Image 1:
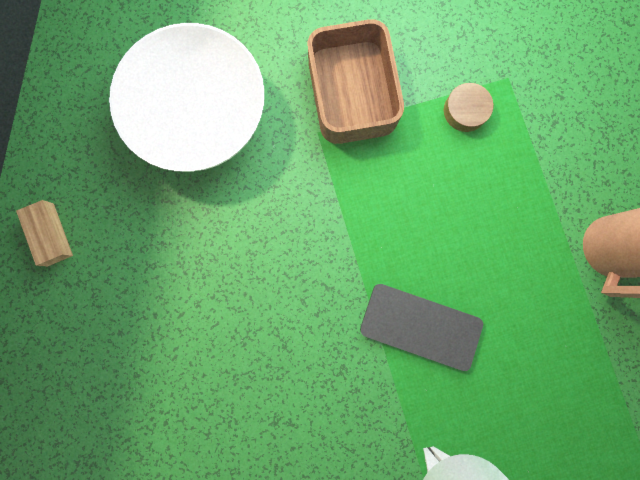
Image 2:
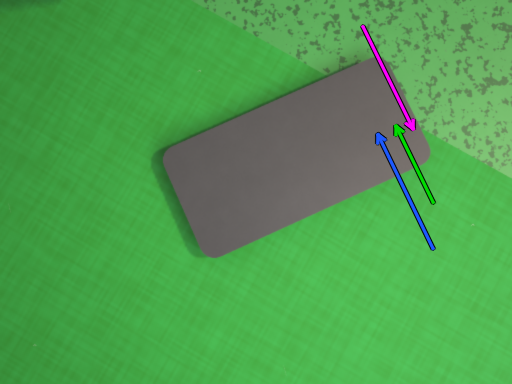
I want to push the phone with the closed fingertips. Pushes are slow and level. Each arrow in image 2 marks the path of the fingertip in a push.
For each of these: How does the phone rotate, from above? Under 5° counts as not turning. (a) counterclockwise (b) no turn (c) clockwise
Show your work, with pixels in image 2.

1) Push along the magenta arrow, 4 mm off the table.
Center of mass: [296, 156]
Path: [362, 26] to [413, 128]
Looking along the push, its line passes 70 mm left of the center of mass.
Pushing on the left turns it clockwise.
Answer: c
